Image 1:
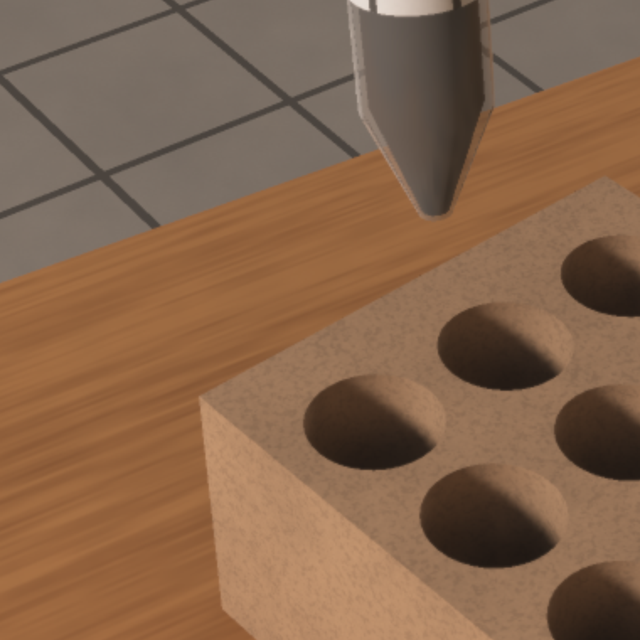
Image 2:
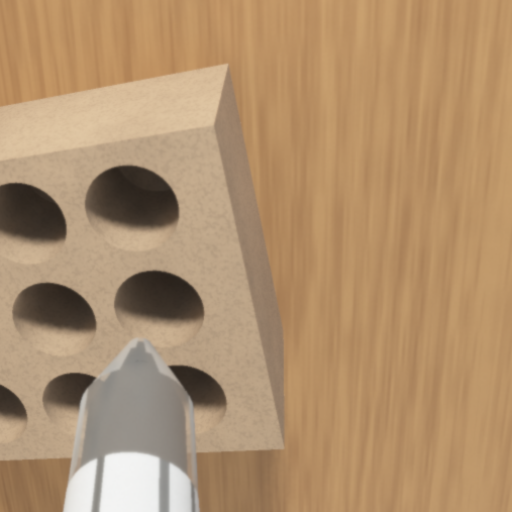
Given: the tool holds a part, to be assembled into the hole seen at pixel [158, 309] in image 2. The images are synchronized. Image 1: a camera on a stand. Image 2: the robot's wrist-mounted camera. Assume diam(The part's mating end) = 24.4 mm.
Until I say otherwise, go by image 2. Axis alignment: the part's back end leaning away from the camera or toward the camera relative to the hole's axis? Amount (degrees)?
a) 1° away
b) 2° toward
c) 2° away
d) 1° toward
b
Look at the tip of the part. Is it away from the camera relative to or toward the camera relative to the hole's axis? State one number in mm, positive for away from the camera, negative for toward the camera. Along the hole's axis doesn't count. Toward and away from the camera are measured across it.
-15
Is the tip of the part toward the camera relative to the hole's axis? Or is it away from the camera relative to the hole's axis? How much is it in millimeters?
15 mm toward
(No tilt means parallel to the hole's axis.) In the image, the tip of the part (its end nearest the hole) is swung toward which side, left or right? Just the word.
left
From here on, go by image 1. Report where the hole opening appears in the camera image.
(505, 345)
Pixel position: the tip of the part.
(435, 212)
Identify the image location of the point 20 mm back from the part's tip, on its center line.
(427, 114)
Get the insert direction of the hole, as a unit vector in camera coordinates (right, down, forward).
[-0.02, 0.73, 0.68]
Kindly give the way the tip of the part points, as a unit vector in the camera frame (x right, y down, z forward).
[0.05, 0.81, 0.59]
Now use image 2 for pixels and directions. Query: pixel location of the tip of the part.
(140, 347)
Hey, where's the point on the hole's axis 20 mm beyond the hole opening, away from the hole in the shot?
(147, 352)
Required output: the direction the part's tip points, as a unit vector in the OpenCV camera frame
[0.05, -0.38, 0.92]
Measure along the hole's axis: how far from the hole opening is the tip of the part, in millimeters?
37 mm
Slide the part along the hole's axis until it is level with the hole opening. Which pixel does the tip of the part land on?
(162, 267)
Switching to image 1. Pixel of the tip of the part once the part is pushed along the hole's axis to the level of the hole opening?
(436, 364)
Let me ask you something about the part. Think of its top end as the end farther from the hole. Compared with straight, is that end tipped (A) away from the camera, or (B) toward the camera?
A
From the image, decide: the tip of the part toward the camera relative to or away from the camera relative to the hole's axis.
toward
